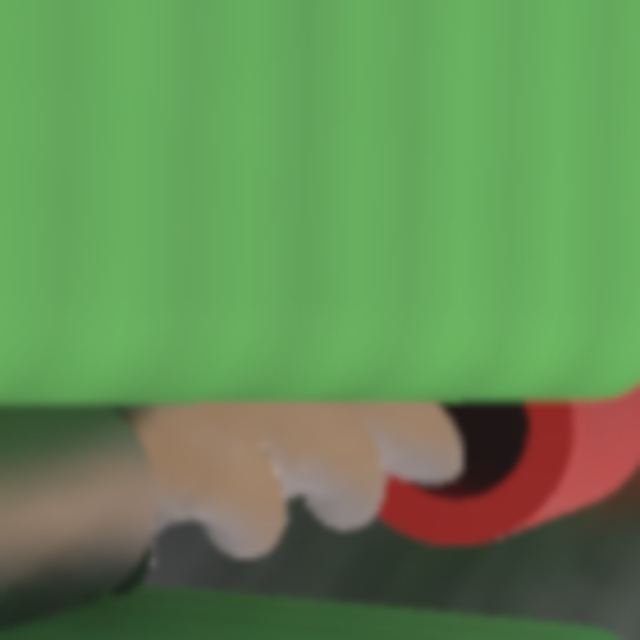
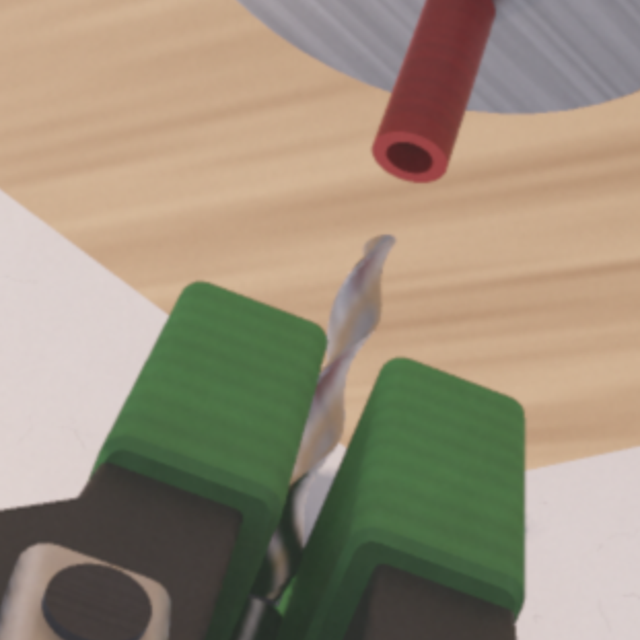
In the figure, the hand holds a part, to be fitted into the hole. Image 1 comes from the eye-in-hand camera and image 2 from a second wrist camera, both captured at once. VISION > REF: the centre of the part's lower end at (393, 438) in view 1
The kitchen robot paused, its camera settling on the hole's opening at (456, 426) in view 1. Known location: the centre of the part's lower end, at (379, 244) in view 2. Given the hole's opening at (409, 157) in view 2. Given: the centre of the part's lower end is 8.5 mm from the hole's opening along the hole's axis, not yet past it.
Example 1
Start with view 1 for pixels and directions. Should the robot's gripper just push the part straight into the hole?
Yes. It's lined up and straight, so slide it straight in.
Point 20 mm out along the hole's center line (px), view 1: (282, 457)
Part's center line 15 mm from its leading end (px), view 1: (242, 464)
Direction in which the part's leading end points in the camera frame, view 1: [0.01, -0.01, 1.00]
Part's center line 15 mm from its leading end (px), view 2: (319, 421)
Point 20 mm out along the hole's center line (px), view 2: (334, 377)
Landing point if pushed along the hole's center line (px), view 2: (409, 157)
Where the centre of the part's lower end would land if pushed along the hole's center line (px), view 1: (456, 427)
